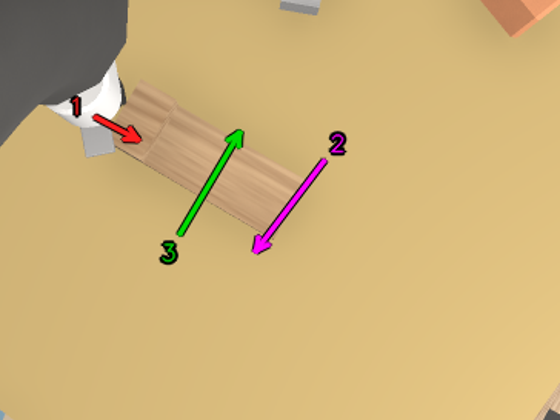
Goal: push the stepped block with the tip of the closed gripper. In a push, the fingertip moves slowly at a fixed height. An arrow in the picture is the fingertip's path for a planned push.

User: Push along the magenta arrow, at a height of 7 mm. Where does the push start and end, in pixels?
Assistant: From (324, 161) to (256, 250)

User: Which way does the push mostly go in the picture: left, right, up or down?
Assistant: down

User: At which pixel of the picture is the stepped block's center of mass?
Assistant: (191, 152)

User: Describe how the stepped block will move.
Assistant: It slides, and turns clockwise by about 40° (seen from above).
